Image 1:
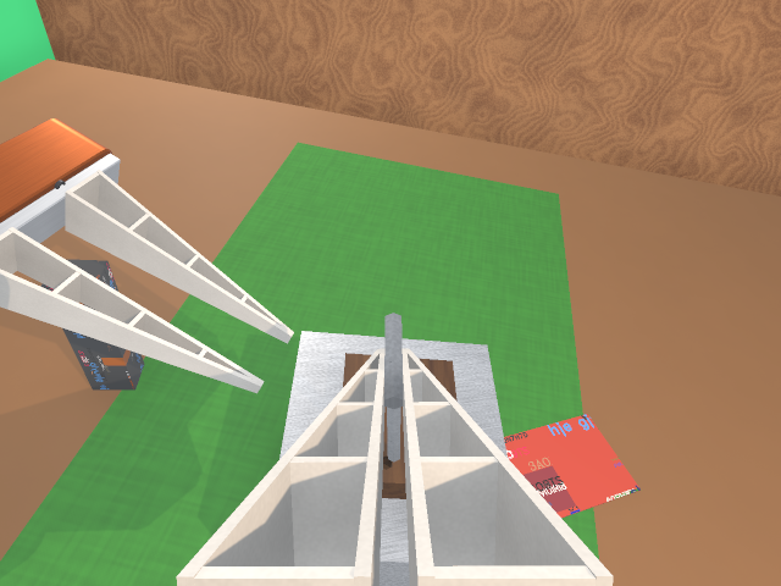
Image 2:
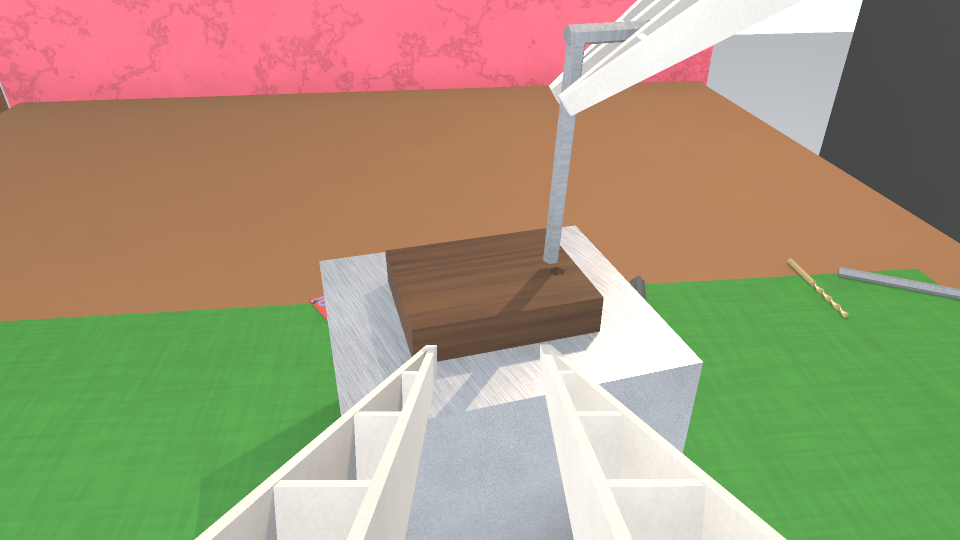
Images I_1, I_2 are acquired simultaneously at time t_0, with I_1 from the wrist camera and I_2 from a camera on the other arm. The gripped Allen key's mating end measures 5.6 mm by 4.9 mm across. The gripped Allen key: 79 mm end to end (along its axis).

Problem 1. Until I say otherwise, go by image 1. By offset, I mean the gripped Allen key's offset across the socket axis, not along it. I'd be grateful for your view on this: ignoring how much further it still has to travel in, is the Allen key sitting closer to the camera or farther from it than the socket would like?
farther

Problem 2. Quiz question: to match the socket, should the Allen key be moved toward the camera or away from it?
Toward it

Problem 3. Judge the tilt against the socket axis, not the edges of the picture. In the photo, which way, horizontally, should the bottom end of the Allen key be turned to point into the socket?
Left

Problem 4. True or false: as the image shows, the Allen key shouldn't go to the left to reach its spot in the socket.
False
